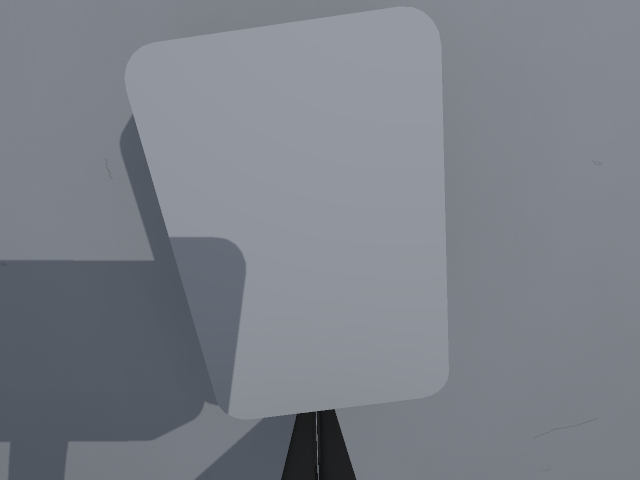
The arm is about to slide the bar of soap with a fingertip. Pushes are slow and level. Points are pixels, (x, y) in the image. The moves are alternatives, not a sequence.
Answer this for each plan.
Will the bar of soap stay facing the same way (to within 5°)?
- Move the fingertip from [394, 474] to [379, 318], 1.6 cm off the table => No
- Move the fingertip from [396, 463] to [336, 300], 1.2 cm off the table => Yes
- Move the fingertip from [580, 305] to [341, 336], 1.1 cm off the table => No
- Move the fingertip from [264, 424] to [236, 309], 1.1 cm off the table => No
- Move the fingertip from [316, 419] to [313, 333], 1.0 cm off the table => Yes
